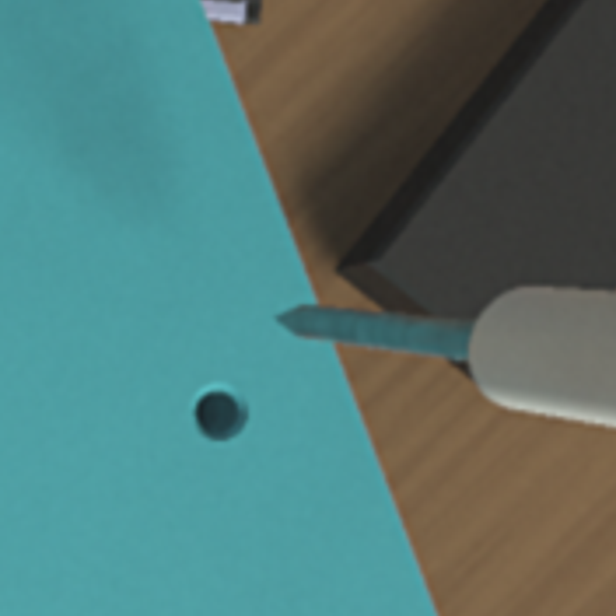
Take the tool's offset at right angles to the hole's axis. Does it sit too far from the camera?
Yes.
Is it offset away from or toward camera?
Away
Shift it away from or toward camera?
Toward
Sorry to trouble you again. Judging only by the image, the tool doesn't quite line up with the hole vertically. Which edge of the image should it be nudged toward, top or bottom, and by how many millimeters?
Bottom, 5.9 mm
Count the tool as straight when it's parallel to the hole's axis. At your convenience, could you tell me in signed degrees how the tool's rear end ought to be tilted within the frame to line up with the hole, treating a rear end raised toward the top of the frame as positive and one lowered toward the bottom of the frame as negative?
+9°
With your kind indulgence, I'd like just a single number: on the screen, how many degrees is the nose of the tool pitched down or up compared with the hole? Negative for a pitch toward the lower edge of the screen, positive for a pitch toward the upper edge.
+9°
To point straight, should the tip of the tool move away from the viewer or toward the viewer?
away
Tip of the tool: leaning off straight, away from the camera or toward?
Toward
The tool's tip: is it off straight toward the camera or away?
Toward, by 5°.
